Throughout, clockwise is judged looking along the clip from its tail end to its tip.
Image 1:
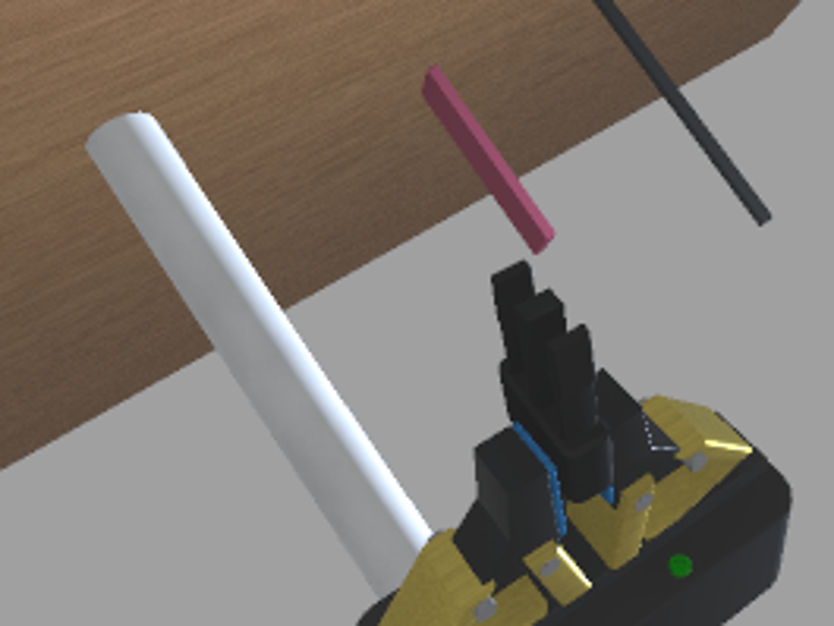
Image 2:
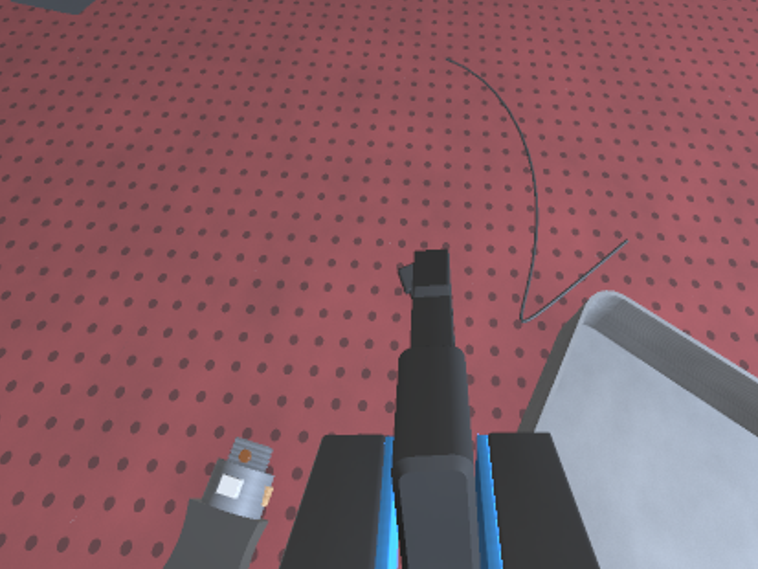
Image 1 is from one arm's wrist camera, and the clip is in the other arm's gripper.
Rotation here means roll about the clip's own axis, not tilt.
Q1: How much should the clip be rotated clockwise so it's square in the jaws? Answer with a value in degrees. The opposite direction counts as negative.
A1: 3
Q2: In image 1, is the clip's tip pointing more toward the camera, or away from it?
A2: toward
